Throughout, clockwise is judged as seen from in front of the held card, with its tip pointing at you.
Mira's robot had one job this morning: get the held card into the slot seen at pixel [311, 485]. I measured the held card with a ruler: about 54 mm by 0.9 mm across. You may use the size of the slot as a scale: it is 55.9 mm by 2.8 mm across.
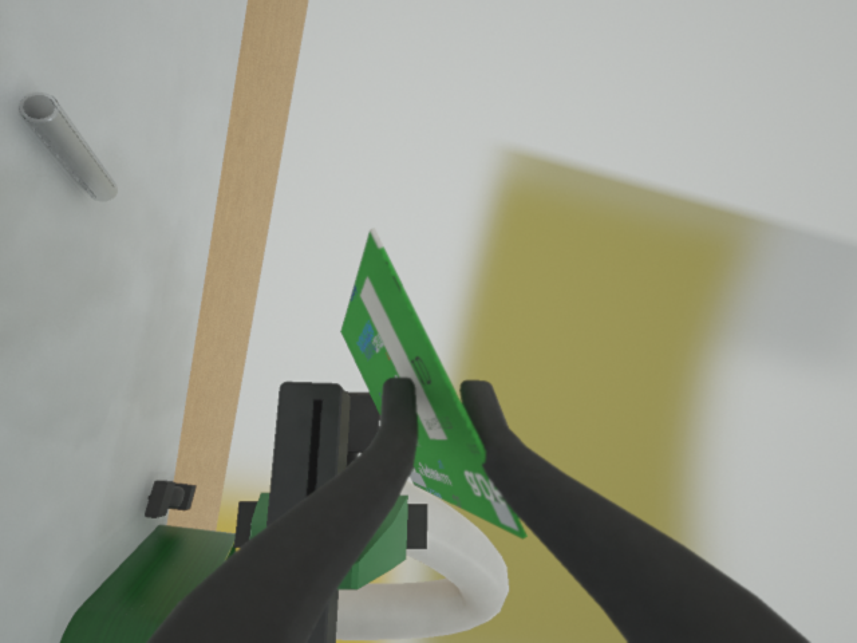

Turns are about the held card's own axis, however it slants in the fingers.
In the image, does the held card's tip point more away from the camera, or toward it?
away
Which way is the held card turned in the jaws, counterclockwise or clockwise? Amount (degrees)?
clockwise, 29 deg
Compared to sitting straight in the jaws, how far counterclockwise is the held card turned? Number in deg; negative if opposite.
-29
